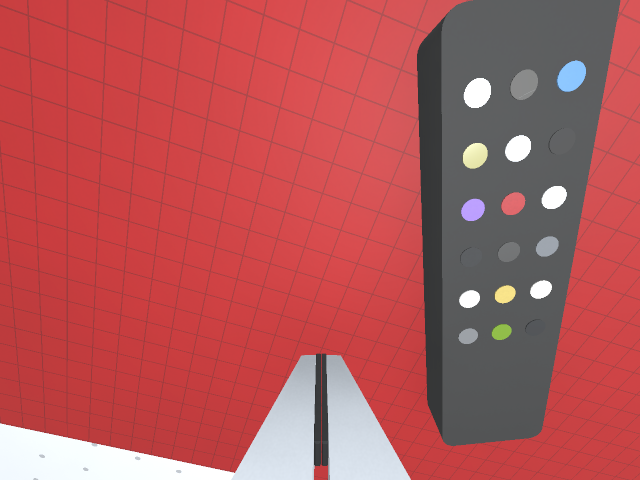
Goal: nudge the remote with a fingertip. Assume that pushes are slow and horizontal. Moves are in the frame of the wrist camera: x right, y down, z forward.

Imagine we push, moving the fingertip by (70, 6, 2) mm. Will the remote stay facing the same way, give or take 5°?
No
